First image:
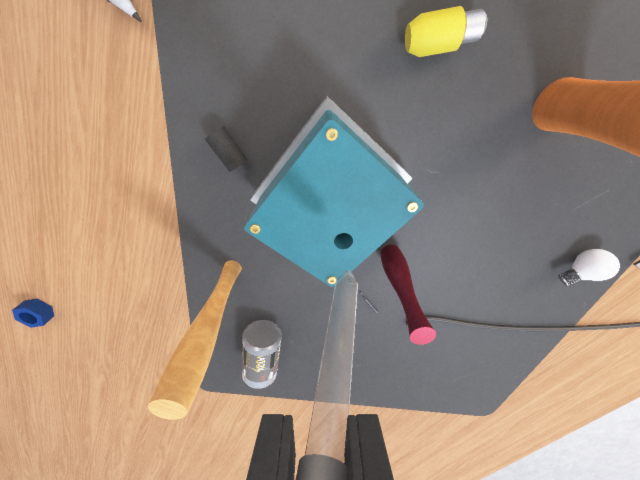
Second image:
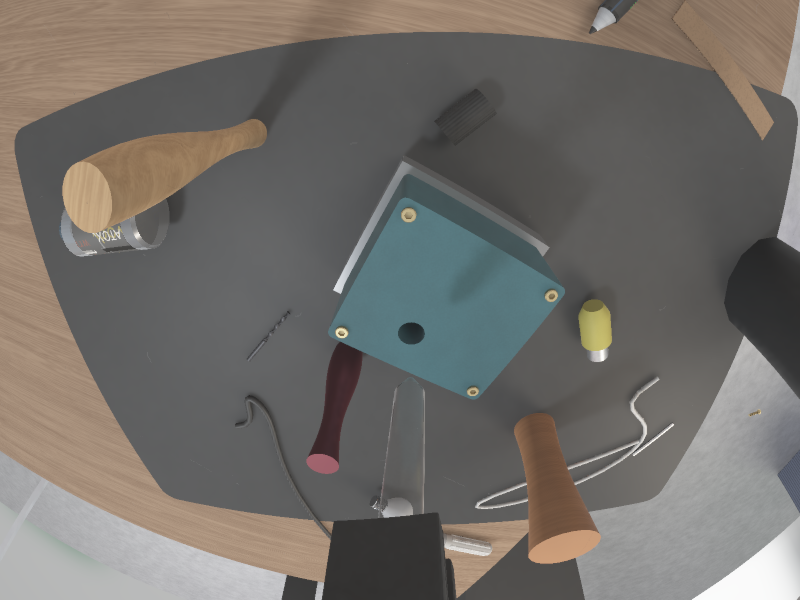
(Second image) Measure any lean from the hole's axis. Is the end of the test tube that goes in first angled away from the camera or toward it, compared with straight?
away

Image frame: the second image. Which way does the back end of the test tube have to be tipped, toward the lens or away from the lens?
Away from the lens
